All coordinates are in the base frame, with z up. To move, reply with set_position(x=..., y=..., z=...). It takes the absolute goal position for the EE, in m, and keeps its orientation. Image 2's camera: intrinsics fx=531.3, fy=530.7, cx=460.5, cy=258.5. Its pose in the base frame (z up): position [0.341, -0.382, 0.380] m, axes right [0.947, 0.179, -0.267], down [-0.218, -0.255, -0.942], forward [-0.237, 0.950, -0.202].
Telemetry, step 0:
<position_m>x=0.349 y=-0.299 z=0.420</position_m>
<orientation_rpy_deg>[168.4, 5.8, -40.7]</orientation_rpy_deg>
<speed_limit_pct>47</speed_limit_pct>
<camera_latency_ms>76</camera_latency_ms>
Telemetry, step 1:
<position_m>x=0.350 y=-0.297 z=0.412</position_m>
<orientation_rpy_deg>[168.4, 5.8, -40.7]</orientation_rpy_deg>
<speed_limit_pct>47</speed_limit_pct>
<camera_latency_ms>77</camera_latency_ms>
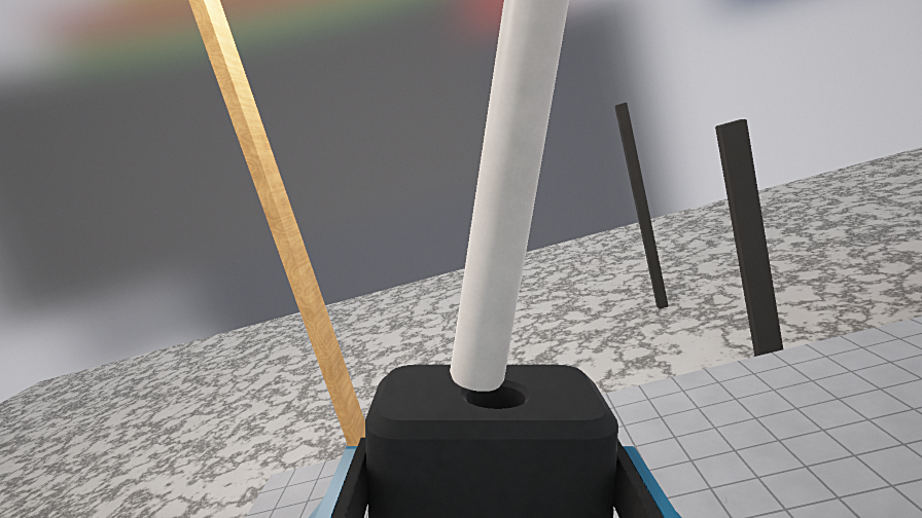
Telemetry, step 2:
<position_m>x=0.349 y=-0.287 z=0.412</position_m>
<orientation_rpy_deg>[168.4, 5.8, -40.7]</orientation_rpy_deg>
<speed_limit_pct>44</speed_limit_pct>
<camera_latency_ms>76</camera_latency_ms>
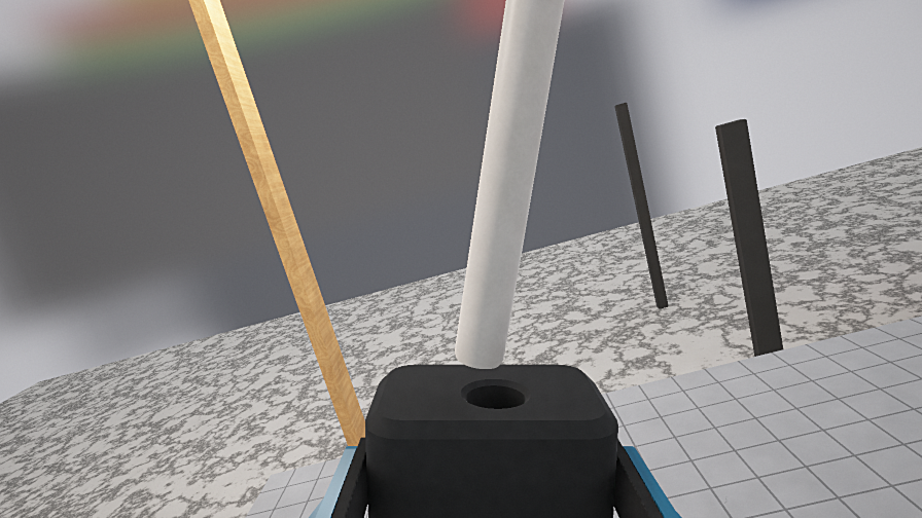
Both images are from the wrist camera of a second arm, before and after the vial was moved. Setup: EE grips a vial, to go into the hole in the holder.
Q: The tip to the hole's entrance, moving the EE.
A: set_position(x=0.350, y=-0.284, z=0.403)
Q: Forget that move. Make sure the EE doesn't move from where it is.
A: set_position(x=0.349, y=-0.287, z=0.412)
